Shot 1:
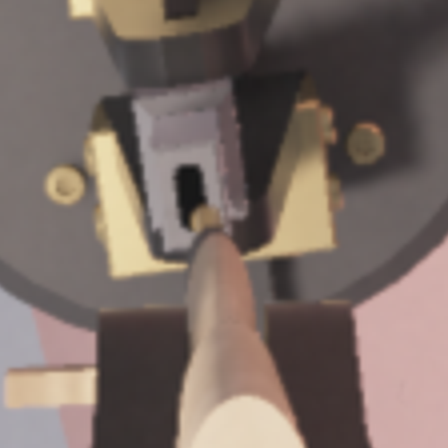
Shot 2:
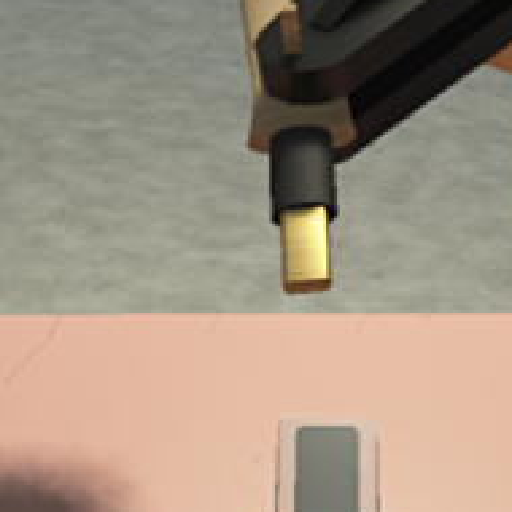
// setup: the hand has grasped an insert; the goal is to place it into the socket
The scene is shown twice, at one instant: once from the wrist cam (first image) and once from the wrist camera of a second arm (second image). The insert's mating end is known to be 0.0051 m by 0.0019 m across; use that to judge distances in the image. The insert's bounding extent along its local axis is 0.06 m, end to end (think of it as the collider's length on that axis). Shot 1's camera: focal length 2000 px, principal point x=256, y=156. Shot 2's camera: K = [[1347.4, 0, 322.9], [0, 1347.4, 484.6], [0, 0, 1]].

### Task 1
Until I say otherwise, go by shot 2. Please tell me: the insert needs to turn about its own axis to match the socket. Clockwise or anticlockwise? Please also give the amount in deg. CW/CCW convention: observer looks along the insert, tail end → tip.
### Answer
Anticlockwise, 5°
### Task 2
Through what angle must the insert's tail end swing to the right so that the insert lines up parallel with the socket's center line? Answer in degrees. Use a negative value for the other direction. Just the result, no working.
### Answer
+2
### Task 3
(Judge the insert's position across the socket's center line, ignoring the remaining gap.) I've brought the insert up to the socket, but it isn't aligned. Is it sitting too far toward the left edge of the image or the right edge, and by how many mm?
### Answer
The left edge, 2 mm
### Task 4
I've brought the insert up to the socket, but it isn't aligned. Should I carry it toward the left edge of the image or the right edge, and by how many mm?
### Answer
The right edge, 2 mm
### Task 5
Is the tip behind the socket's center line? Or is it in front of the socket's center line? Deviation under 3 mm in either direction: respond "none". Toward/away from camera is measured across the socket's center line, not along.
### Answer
none
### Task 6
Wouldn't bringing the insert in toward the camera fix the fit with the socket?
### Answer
Yes
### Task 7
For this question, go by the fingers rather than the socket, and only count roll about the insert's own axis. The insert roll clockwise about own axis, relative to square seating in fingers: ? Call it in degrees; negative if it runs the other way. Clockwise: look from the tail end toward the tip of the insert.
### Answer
-1
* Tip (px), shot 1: x=208, y=240
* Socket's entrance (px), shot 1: x=191, y=197
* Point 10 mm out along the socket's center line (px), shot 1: x=191, y=230
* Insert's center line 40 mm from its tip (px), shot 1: x=231, y=418
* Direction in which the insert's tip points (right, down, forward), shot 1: [-0.05, -0.18, 0.98]
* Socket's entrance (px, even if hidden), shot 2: x=327, y=434
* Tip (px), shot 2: x=307, y=286
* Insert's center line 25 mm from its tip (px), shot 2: x=300, y=138
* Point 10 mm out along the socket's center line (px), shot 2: x=327, y=354
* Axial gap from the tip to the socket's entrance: 21 mm
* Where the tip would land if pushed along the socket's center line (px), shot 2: x=304, y=446
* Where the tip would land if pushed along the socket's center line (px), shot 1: x=206, y=169
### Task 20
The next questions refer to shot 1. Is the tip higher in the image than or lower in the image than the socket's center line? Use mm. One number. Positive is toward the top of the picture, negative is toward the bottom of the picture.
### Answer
+2
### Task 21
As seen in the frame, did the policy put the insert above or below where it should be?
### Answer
Above
